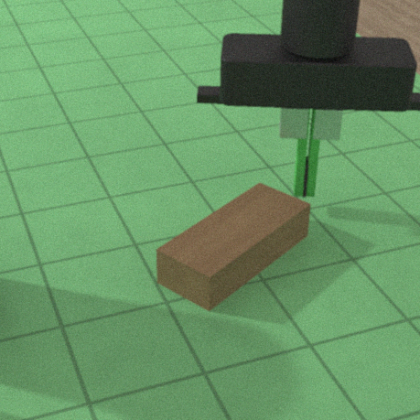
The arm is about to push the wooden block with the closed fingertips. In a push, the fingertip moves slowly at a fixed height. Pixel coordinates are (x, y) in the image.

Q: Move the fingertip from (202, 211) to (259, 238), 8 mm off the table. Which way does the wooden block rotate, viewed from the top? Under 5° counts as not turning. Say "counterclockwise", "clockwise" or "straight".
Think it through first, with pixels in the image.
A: In the image, it goes mostly right.
The center of mass is at (236, 242). Projected to the push's height, it's at (235, 247).
The push's line passes above the center of mass.
Pushing right, above the center of mass, turns it clockwise.
Answer: clockwise
